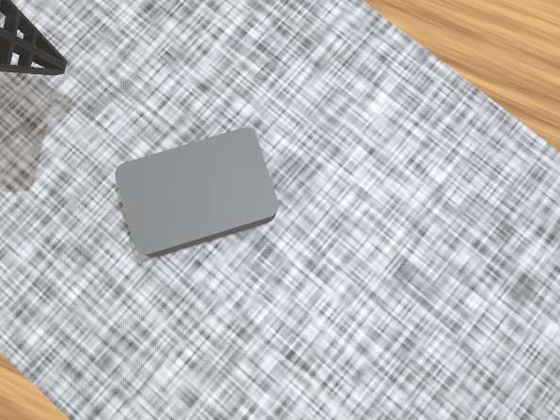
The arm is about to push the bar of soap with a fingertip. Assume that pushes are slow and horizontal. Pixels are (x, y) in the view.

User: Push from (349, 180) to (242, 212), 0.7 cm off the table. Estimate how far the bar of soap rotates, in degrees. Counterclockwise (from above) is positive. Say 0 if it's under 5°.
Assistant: -25

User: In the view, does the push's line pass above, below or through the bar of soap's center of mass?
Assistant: Below it

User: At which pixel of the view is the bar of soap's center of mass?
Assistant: (198, 193)

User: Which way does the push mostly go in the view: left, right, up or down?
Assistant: left
